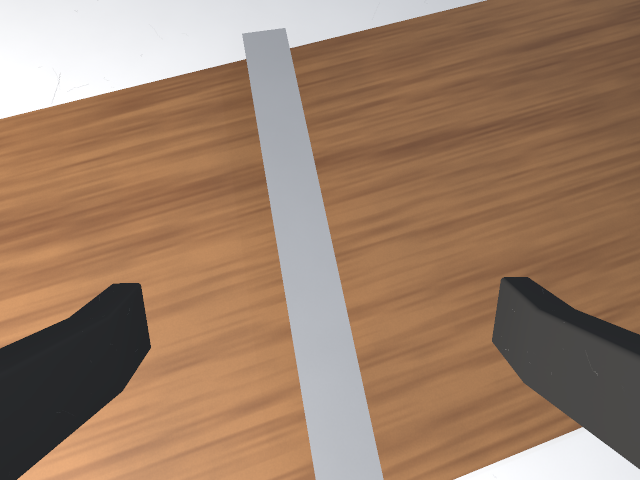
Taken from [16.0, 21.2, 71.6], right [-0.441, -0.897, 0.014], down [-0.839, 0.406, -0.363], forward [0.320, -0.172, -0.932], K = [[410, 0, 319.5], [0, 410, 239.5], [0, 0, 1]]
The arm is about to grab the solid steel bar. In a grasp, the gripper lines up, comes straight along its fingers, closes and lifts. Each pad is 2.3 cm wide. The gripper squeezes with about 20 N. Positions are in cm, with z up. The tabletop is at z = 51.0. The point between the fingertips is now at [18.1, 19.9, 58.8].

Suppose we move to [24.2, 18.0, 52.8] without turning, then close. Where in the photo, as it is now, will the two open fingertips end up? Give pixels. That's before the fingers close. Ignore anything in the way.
[192, 214] and [408, 211]

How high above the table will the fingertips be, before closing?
1.8 cm

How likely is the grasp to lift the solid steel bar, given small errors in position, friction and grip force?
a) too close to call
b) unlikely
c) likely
a

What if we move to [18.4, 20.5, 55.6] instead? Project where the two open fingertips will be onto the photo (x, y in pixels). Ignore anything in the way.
[160, 333] and [444, 328]

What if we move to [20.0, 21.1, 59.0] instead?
[89, 281] and [434, 276]

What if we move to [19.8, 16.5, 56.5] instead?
[240, 252] and [518, 248]

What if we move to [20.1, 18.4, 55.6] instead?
[198, 271] and [466, 267]

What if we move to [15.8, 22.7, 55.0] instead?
[132, 427] and [428, 420]

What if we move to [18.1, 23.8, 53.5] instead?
[104, 384] and [366, 378]

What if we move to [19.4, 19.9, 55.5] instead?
[168, 303] and [442, 298]
